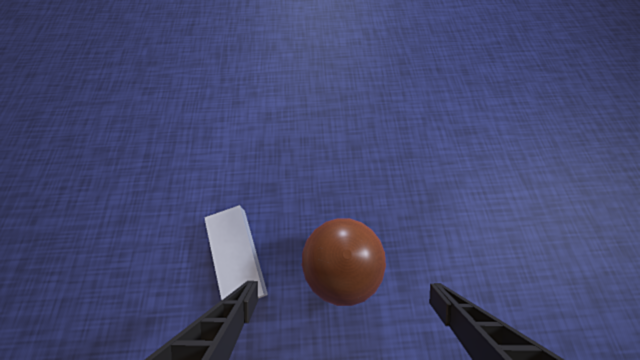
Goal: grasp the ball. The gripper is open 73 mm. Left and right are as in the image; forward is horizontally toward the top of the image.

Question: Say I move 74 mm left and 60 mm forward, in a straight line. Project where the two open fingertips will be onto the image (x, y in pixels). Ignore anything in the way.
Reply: [129, 165] and [268, 166]

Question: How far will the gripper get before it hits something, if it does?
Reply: About 30 mm

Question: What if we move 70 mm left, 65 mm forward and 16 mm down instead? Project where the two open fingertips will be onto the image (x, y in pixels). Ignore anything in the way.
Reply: [155, 170] and [279, 171]

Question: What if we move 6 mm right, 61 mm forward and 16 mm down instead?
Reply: [284, 176] and [410, 178]

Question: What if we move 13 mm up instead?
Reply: [251, 290] and [441, 292]

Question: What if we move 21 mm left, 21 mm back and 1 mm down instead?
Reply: [199, 347] and [383, 350]

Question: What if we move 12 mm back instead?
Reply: [255, 323] and [434, 326]

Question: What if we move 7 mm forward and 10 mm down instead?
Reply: [264, 274] and [418, 276]

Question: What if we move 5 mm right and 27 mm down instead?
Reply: [279, 291] and [419, 293]
